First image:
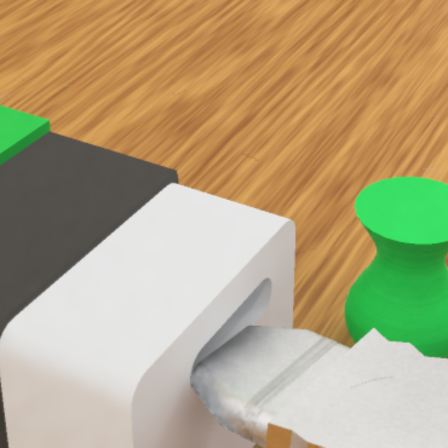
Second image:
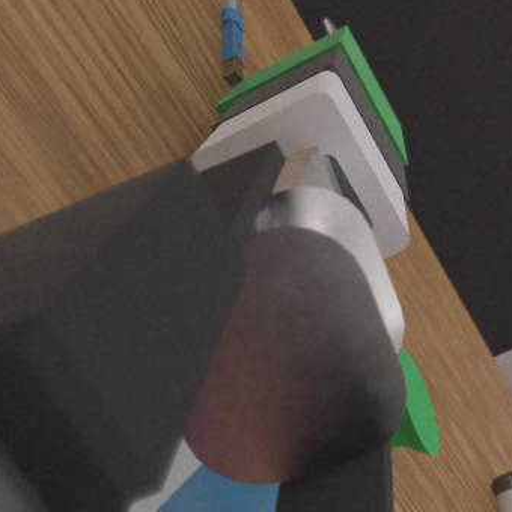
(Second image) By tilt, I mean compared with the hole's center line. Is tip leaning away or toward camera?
away

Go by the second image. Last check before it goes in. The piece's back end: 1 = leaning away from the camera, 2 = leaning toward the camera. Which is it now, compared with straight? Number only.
2

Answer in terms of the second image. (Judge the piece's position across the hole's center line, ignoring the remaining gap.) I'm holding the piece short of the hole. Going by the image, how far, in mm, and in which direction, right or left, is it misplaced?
4.0 mm, left

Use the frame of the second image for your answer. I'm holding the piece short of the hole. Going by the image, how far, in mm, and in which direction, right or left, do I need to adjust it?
4.0 mm, right

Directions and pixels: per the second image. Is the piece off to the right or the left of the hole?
It's off to the left.

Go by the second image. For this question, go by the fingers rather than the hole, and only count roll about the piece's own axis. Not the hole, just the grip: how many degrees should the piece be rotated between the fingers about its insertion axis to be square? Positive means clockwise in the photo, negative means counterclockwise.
-3°

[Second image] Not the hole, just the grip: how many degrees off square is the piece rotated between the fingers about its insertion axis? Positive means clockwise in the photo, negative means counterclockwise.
3°

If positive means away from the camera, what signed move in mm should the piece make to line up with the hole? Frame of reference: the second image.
+3.6 mm

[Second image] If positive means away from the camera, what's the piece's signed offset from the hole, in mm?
-3.6 mm

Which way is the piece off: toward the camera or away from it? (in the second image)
Toward the camera, 3.6 mm.

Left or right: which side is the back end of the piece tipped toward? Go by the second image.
Left

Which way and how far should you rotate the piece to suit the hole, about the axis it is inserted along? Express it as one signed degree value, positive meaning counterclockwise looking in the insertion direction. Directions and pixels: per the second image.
+7°

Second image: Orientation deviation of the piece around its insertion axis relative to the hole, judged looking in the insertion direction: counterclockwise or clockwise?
clockwise

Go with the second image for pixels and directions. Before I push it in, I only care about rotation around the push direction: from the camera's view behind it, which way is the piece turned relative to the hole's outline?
Clockwise
